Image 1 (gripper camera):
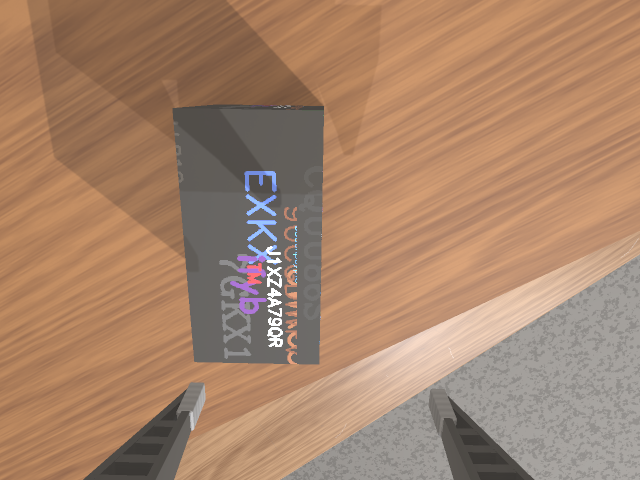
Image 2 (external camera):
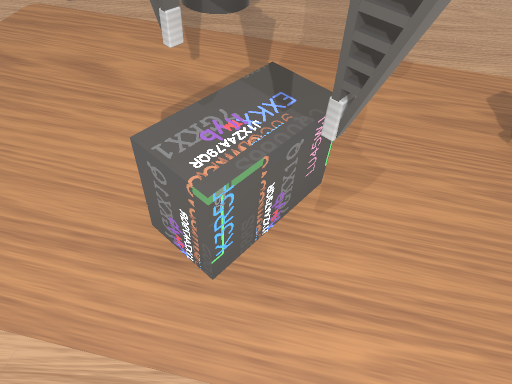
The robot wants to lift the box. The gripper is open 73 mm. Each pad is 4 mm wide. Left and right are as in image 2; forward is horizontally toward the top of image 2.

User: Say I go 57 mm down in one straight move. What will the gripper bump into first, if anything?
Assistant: The box
